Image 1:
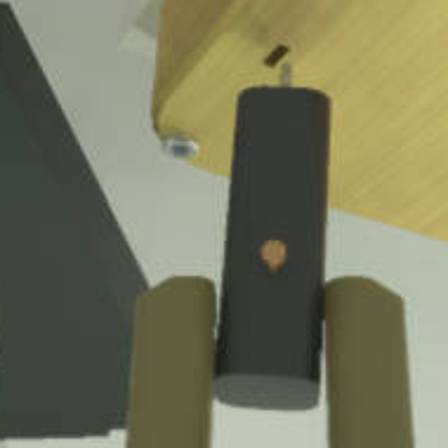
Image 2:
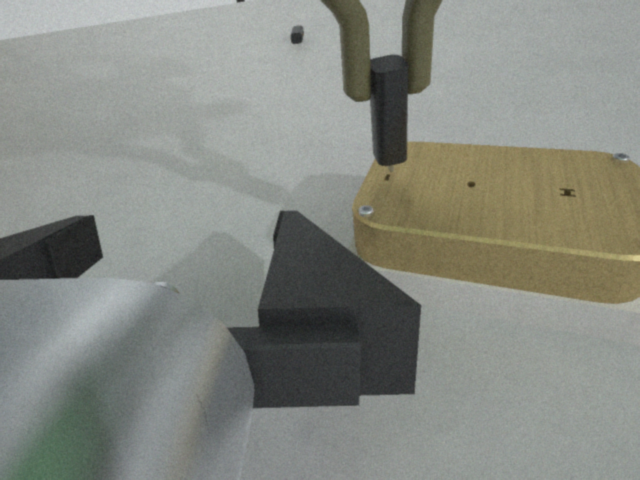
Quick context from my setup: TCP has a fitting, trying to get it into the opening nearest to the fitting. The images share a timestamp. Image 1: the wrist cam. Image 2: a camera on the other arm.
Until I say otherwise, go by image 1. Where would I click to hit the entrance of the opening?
(275, 56)

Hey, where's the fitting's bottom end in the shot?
(286, 70)

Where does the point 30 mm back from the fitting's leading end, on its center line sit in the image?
(268, 363)

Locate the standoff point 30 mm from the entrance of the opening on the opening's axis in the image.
(268, 335)

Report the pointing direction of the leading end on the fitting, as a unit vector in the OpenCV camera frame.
[0.07, -0.89, 0.46]

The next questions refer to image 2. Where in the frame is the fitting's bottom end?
(390, 169)

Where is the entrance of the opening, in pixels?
(387, 177)

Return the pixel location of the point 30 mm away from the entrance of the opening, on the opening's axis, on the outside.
(386, 80)

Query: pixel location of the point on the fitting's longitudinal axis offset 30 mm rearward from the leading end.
(387, 73)

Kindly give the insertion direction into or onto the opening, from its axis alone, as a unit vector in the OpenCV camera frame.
[0.12, 0.76, 0.63]

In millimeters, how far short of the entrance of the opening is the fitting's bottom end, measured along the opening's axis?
2.1 mm

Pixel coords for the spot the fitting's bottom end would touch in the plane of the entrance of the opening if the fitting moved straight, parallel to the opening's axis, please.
(390, 175)

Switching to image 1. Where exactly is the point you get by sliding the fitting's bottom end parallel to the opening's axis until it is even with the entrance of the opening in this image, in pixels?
(286, 53)

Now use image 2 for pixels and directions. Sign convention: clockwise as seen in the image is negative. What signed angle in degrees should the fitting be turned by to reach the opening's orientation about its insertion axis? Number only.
-29

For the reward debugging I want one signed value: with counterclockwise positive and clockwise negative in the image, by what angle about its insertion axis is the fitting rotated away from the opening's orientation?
29°

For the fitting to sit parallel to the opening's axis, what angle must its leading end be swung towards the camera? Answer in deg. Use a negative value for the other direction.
4

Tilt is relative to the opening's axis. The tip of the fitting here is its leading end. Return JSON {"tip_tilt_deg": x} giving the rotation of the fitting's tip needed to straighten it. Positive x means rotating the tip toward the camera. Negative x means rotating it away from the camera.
{"tip_tilt_deg": 4}

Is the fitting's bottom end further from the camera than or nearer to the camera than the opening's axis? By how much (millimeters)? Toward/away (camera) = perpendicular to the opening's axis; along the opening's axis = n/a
further, 0.9 mm

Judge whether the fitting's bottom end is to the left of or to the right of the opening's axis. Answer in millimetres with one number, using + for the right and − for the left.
0.9

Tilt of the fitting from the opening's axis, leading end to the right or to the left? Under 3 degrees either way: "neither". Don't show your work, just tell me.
neither

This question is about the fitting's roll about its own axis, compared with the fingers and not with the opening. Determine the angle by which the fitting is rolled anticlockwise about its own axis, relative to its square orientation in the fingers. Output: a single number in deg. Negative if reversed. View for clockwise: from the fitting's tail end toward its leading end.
0
